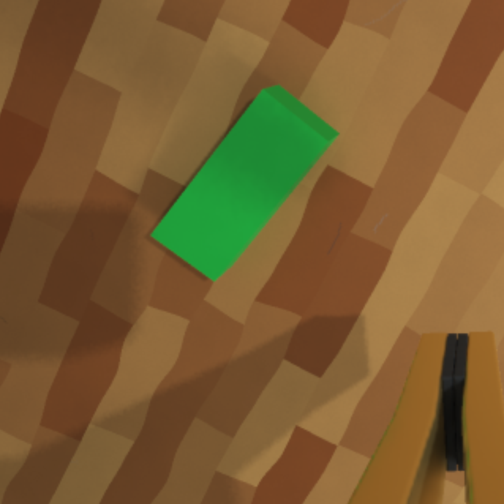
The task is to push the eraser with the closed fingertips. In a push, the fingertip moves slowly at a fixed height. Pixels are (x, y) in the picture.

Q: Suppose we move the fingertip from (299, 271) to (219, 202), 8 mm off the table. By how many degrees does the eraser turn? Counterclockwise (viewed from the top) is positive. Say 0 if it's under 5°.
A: -43
